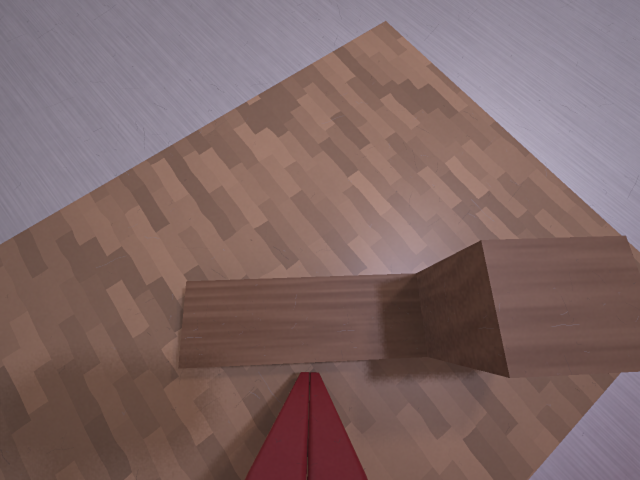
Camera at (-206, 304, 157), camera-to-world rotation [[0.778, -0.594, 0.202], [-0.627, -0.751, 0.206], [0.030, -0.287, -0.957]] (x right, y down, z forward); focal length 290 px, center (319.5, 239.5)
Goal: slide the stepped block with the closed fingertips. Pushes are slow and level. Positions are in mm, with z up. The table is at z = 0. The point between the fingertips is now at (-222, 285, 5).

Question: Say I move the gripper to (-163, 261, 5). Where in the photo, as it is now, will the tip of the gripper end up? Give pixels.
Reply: (431, 339)

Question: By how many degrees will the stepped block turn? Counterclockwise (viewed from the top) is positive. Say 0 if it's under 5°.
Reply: 0
